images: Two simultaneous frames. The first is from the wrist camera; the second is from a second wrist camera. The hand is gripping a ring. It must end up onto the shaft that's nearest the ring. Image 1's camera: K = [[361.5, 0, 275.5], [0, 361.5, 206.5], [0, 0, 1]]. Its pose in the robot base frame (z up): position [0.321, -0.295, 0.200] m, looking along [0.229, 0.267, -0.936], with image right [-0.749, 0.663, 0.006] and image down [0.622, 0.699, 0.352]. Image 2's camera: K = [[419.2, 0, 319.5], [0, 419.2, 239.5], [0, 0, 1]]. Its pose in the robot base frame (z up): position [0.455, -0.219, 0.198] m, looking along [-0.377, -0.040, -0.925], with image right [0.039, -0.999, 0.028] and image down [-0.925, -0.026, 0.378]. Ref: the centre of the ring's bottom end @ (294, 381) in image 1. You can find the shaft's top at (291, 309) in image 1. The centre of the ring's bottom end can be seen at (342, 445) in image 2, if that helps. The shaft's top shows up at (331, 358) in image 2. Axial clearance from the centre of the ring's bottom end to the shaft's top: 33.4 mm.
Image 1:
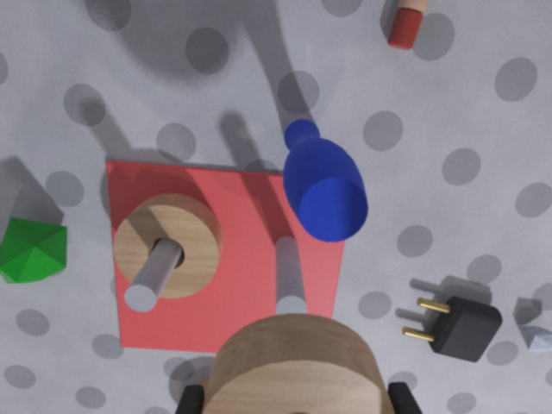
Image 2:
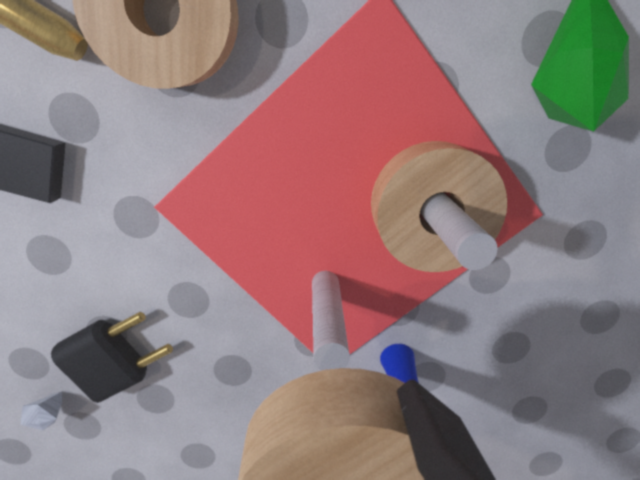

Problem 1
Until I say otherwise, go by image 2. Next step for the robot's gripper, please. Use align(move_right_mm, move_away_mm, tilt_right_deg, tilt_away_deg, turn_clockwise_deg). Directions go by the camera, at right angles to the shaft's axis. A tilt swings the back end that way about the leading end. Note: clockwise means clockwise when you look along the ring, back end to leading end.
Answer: align(-0.9, 0.2, 0, 0, 0)
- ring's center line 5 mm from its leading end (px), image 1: (295, 396)
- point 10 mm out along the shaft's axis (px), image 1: (292, 327)
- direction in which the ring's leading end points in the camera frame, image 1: [-0.01, -0.36, 0.93]
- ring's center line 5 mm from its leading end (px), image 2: (344, 463)
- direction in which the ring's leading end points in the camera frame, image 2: [-0.02, -0.38, 0.93]
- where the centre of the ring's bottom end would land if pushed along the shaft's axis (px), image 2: (334, 357)
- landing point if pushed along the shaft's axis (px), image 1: (289, 308)
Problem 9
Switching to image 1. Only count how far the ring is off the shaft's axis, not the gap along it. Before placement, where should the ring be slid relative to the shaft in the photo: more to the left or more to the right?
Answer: It should be slid more to the right.
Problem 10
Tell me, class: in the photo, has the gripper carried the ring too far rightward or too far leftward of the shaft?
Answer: It has carried it too far leftward.
